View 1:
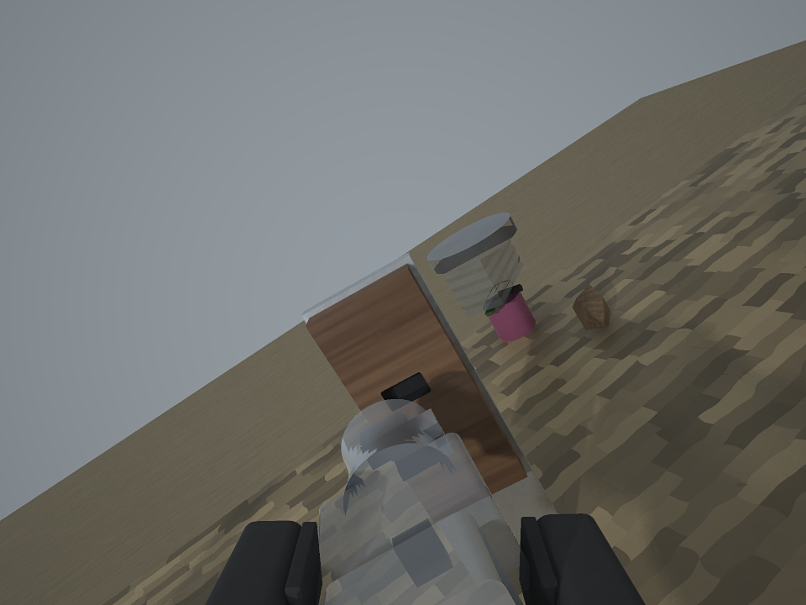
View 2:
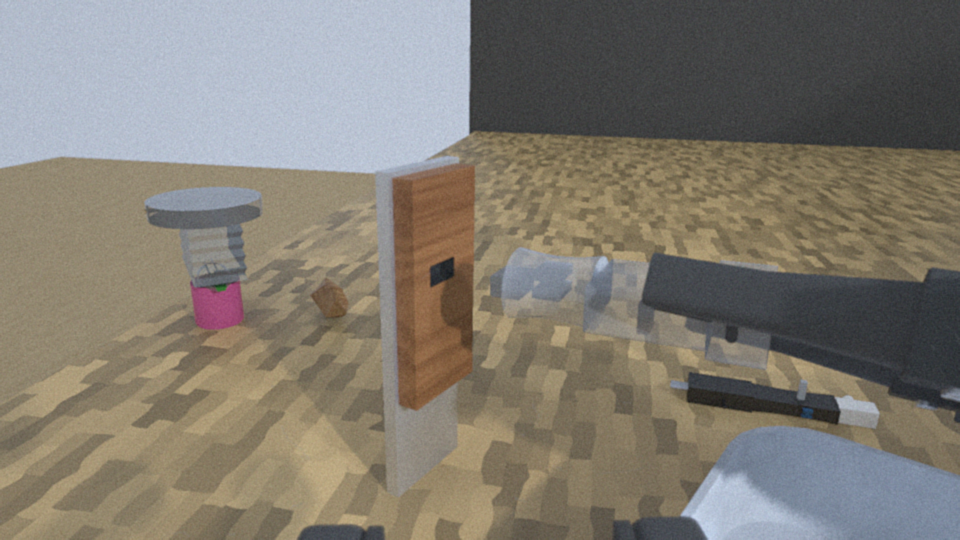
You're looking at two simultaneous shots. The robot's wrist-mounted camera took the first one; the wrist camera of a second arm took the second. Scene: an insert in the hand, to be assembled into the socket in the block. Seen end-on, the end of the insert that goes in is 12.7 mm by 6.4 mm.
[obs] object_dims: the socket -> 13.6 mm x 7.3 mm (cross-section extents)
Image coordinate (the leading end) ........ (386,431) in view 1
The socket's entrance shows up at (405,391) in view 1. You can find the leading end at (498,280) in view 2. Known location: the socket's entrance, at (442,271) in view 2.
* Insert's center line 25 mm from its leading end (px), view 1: (398,480)
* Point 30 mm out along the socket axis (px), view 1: (409,446)
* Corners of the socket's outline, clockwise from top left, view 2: (429,266), (454,255), (454,276), (429,288)
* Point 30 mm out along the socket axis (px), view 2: (523,290)
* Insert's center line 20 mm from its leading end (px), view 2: (562,288)
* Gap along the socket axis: 24 mm
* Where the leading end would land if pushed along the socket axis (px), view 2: (433,265)
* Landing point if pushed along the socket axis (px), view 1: (386,390)

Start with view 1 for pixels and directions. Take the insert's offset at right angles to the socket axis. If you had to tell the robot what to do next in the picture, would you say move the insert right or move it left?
I'd say move it right.

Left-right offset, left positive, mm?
6 mm

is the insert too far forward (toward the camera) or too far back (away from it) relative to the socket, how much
too far forward, 1 mm

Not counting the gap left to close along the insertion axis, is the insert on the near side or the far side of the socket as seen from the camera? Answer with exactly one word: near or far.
near

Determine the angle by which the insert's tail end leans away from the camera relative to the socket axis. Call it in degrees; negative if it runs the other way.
-5.8

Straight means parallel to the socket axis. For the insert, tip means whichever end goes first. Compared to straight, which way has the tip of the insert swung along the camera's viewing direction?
Away from the camera

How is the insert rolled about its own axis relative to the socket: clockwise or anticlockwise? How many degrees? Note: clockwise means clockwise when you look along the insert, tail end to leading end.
1.9 degrees clockwise

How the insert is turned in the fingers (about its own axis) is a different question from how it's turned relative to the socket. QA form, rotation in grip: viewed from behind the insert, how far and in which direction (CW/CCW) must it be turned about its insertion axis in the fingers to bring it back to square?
26.2° CW

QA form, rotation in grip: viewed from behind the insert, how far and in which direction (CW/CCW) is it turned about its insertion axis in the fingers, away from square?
26.2° CCW

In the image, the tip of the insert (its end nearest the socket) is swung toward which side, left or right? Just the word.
left
